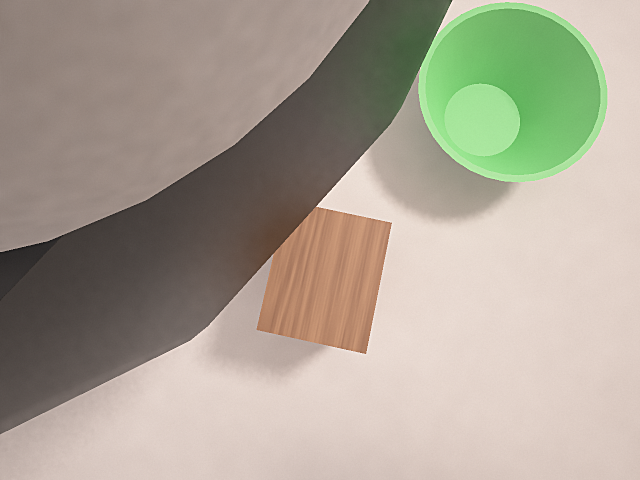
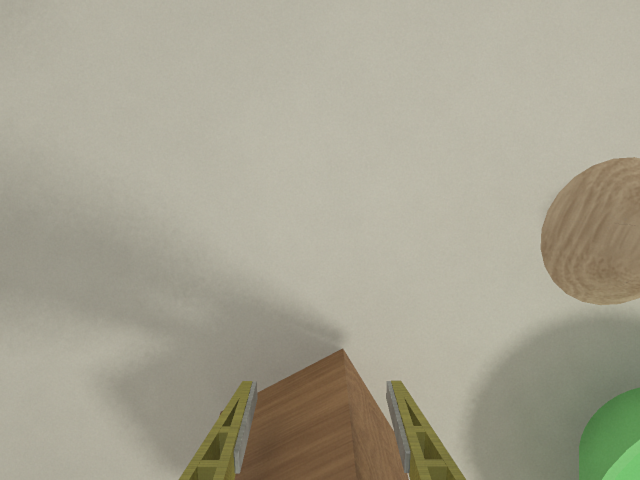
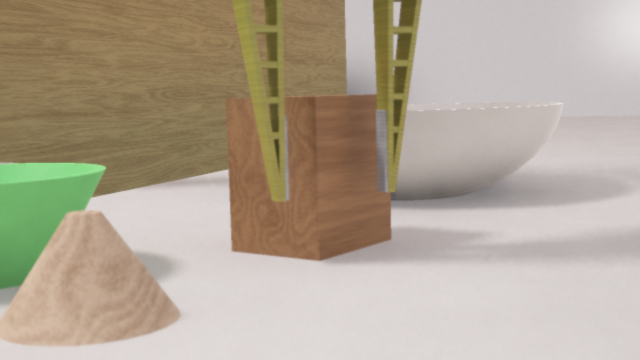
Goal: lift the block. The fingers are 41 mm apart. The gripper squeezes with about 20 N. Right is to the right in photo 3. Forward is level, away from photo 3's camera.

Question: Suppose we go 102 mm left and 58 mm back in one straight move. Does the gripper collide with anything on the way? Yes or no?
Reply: Yes
